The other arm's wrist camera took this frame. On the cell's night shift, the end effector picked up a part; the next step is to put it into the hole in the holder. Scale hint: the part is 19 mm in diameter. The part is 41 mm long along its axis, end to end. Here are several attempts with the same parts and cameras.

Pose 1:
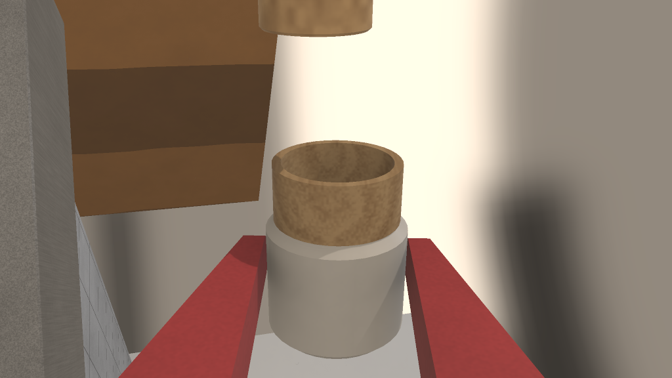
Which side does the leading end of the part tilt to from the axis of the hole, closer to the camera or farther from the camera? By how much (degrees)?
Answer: 0 degrees
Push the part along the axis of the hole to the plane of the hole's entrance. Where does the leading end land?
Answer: (315, 160)

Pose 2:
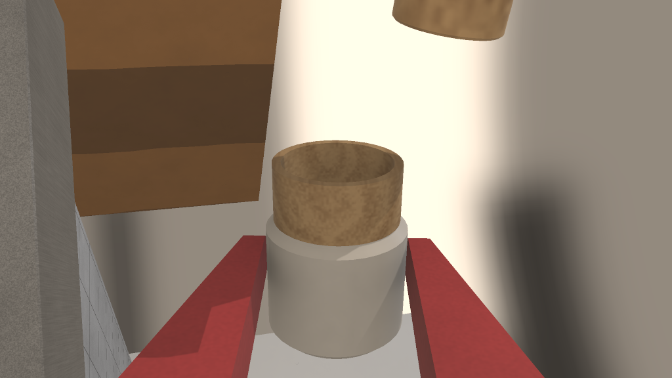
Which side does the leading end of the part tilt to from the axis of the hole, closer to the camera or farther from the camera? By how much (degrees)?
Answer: farther, 3 degrees
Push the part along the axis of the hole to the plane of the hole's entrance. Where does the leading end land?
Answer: (435, 161)

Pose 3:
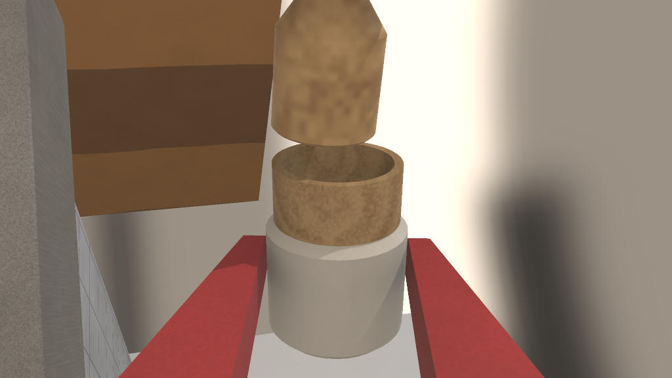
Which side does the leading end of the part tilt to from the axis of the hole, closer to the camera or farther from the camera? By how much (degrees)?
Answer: farther, 3 degrees
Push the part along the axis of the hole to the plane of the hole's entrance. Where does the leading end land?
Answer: (323, 158)

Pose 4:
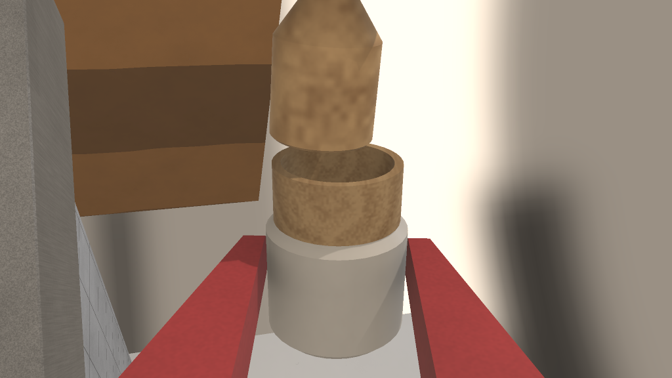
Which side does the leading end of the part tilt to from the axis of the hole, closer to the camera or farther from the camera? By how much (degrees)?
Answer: 0 degrees
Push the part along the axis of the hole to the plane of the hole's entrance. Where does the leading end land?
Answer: (320, 156)

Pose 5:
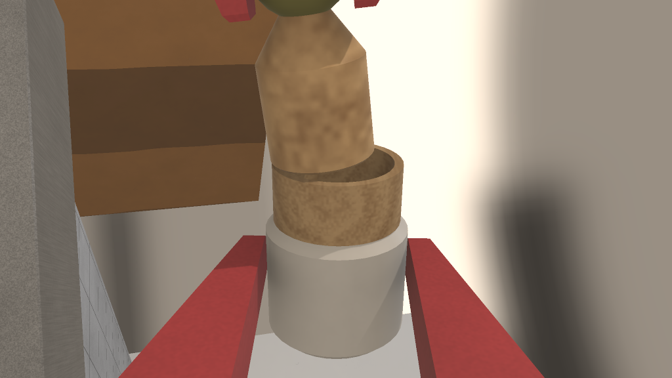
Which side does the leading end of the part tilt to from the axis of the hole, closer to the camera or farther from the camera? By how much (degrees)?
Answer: farther, 2 degrees
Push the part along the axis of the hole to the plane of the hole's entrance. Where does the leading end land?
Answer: (322, 161)

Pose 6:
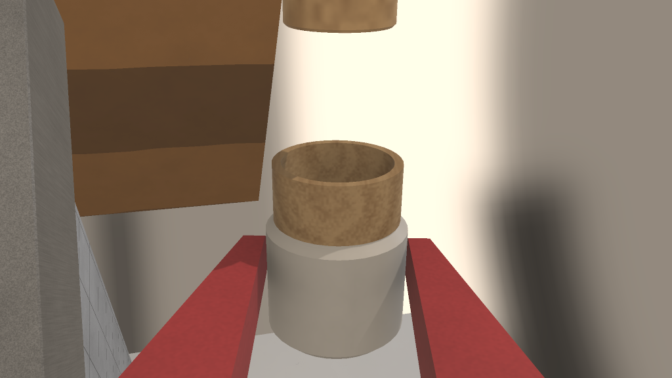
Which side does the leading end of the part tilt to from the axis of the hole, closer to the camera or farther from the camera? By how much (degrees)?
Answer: 0 degrees
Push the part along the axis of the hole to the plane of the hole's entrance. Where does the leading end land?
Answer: (337, 160)
